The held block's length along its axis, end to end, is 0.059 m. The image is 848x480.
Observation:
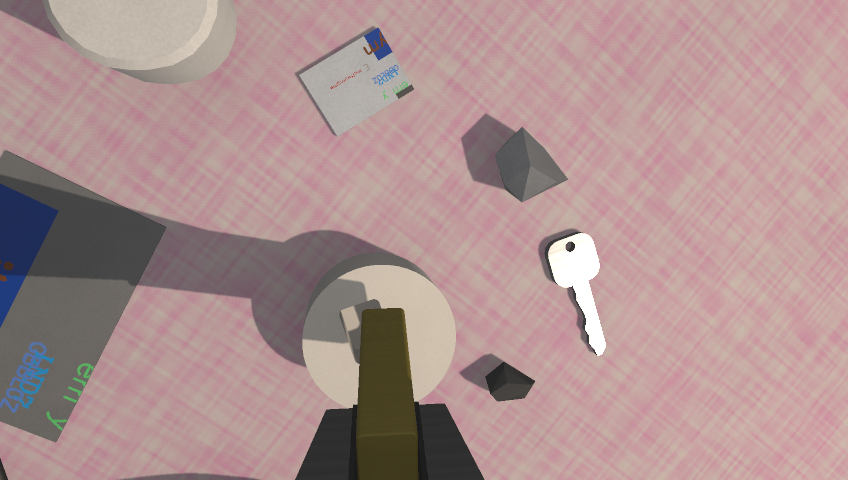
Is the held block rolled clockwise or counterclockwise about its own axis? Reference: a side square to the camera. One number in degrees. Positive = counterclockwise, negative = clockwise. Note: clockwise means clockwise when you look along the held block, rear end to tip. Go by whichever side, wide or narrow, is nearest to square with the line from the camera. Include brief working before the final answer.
Across its tip, its midline runs from [362, 336] to [404, 334]
Square to the camera, that would run from [362, 336] to [404, 334]
So it's rolled about 0°
Answer: 0
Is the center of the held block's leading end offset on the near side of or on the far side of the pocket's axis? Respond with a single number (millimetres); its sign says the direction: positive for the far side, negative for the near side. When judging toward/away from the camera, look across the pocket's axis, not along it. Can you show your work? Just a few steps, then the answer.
Tip at [383, 335], pocket at [367, 331]
Gap along the axis ≈ 12.1 mm
Pushed straight in, it lands at [380, 324]
Its miss has a component of 3.9 px to the near side
Scale that way ≈ 2.9 px/mm
Offset = 3.9 / 2.9 = 1.3 mm
Answer: -1.3
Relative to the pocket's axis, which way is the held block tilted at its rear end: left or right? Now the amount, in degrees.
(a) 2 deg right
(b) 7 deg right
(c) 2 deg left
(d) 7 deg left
d
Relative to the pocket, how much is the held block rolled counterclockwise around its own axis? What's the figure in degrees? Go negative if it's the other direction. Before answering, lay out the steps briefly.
Across its tip, its midline runs from [362, 336] to [404, 334]
Matched to the pocket, that would run from [363, 341] to [403, 329]
So it's rolled about 16° clockwise
Answer: -16
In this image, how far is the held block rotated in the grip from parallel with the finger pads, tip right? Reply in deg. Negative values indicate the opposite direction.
0
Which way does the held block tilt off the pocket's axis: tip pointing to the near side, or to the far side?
Near side
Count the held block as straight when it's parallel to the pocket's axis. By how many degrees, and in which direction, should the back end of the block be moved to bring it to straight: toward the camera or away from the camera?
10°, toward the camera
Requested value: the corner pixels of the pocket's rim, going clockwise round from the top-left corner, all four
[337, 311], [377, 297], [395, 351], [356, 365]
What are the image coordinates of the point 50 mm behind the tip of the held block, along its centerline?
[387, 443]
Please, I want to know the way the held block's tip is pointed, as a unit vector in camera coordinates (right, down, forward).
[-0.08, -0.34, 0.94]
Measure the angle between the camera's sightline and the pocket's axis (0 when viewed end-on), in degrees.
18 deg
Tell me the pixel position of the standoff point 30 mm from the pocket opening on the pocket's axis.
[373, 364]
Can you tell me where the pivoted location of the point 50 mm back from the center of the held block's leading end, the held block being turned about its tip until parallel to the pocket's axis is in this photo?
[404, 404]
